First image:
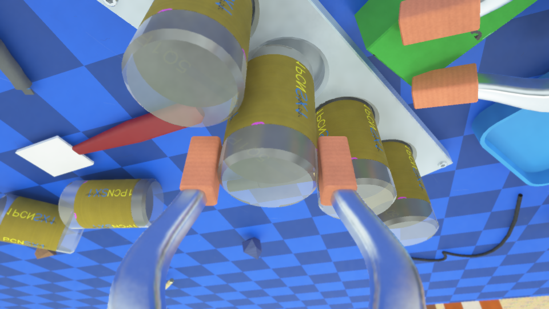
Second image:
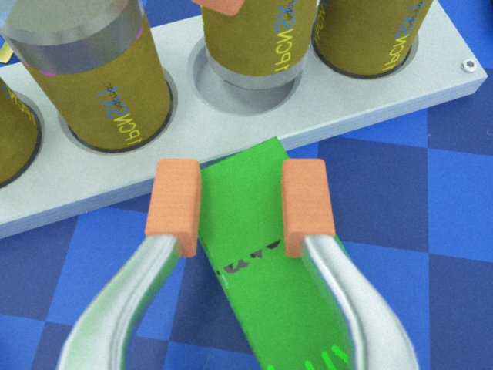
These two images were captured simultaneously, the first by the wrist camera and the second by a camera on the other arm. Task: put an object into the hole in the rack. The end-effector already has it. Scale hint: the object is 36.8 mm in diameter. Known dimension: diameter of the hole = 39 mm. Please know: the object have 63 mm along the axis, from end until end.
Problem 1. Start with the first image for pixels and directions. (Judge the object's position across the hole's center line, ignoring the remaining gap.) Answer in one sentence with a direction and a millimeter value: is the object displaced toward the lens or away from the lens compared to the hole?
It is displaced 2.7 mm toward the lens.

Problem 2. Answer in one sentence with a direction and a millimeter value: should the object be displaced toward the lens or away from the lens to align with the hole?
It should be displaced 2.7 mm away from the lens.

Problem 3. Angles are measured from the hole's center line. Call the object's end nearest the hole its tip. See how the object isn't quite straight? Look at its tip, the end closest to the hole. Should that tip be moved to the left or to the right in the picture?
Left

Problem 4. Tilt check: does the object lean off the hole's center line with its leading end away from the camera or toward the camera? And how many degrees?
toward, 1°

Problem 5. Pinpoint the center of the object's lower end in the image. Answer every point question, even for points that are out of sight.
(275, 76)

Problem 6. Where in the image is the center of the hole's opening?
(286, 76)

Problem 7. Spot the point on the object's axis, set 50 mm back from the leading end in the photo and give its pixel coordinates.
(269, 156)

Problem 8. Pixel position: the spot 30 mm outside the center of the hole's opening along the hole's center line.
(287, 118)

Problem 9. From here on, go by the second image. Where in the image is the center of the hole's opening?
(244, 66)

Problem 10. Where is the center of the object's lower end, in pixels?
(256, 53)

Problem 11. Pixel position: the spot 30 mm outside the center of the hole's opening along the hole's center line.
(243, 4)

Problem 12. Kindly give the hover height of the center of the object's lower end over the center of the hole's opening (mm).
2.8 mm

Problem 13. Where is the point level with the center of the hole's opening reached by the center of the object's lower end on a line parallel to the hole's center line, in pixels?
(256, 58)

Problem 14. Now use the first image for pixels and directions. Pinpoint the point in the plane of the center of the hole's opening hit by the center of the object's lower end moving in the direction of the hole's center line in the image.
(275, 72)
